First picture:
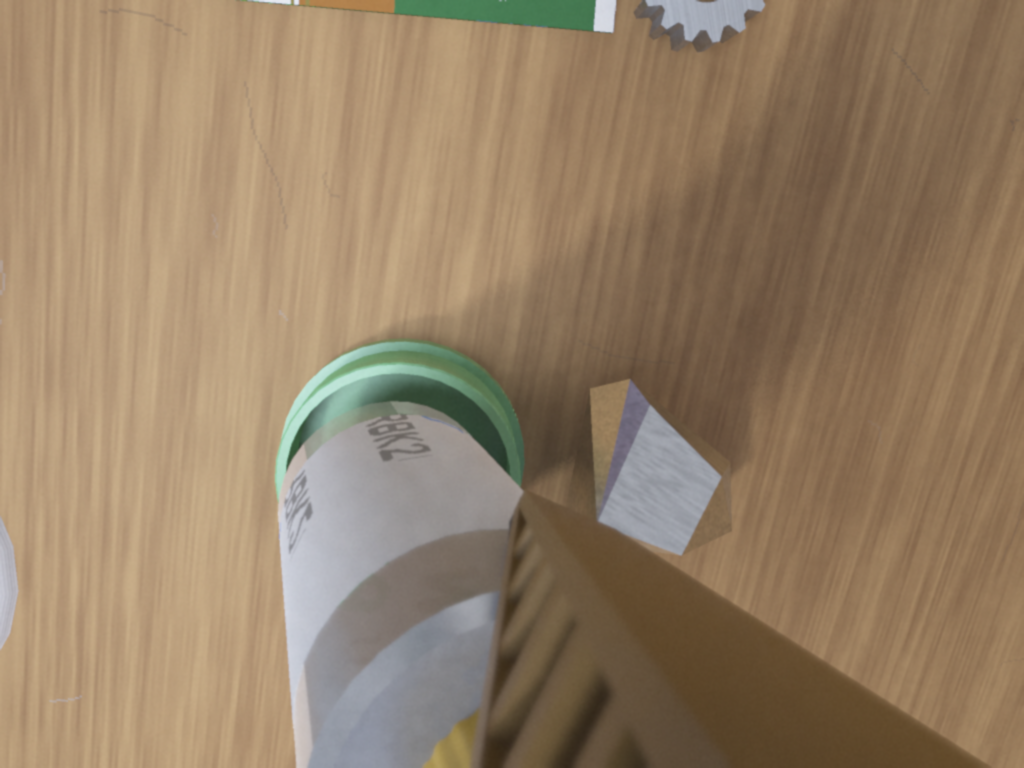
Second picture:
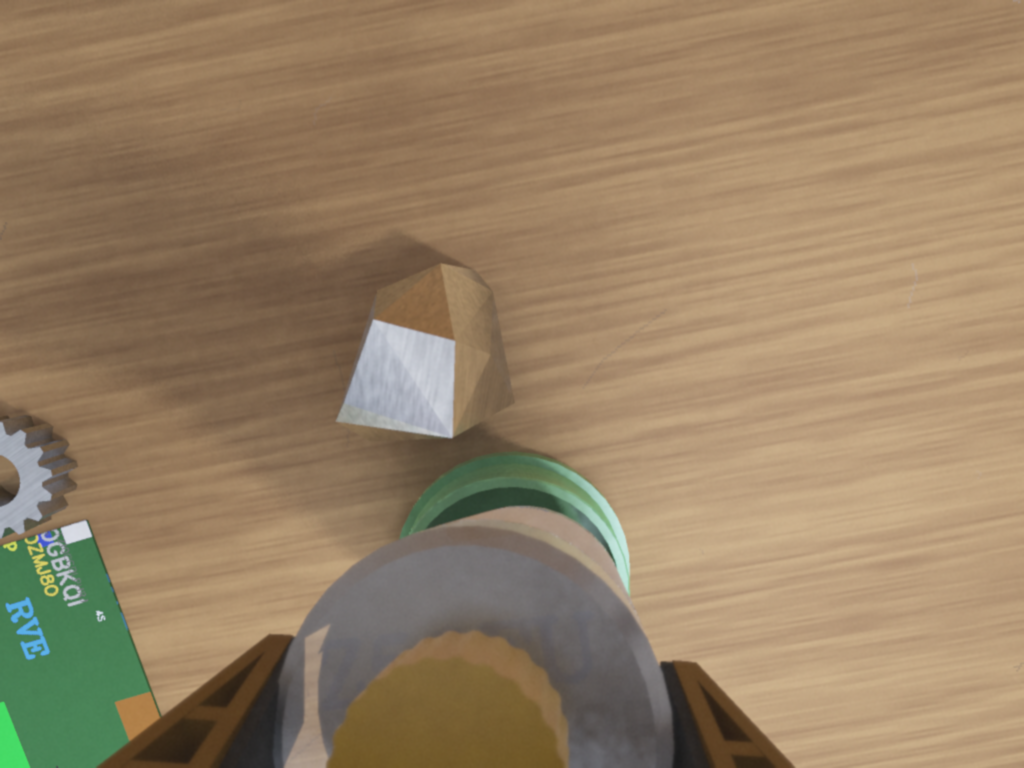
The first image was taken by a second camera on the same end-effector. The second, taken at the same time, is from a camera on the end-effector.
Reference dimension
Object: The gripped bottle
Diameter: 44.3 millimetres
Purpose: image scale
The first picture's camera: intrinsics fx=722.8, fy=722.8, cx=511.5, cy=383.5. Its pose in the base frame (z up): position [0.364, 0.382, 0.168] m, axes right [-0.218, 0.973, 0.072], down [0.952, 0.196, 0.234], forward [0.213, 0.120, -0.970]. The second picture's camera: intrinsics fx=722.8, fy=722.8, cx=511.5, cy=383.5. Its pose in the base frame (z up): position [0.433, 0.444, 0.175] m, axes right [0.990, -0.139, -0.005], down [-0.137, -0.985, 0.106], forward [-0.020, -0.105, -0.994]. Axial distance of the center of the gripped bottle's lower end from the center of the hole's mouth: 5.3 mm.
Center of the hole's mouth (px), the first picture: x=399, y=482
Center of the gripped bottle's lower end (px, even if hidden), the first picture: x=387, y=500
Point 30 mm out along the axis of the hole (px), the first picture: x=386, y=543
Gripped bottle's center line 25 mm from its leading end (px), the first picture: x=410, y=552
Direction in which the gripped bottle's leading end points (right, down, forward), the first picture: [-0.33, -0.23, 0.92]
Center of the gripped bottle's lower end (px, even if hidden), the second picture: x=523, y=608
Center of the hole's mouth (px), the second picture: x=511, y=592
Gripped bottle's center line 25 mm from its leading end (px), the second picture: x=513, y=631
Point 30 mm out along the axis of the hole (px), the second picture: x=510, y=657
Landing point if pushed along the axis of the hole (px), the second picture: x=523, y=598
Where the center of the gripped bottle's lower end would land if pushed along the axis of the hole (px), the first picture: x=389, y=490

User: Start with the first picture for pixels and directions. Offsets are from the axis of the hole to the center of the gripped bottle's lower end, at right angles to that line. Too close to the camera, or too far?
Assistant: Too far.

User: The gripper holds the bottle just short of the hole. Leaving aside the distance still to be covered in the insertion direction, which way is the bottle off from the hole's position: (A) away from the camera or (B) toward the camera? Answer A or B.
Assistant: A

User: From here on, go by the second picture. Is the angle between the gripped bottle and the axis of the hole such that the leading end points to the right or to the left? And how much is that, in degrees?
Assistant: 5 deg right
